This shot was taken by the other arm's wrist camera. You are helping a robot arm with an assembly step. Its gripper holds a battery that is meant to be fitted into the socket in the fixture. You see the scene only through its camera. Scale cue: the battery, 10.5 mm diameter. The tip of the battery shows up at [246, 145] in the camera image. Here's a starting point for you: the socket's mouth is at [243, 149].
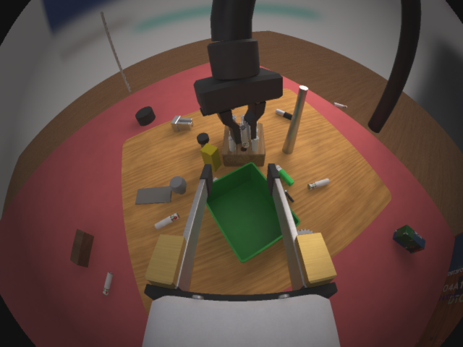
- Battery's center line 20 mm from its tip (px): [244, 138]
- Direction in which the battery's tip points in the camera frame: [0.15, 0.47, 0.87]
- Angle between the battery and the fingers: 15.9°
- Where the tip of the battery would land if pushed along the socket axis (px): [246, 150]

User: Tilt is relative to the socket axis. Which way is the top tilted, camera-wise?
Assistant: Toward the camera.

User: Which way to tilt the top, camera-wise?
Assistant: Away from the camera.

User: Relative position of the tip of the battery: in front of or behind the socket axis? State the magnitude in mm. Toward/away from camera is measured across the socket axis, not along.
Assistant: Unclear from this view: somewhere between 4.0 mm in front and 6.0 mm behind. I'd look again from closer, or from another side.

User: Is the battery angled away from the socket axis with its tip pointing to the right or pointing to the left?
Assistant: Right

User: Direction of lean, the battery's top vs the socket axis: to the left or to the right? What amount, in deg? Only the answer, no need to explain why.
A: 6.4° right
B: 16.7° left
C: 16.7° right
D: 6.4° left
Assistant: D

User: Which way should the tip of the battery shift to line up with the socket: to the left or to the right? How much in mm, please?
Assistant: Left, 3.9 mm
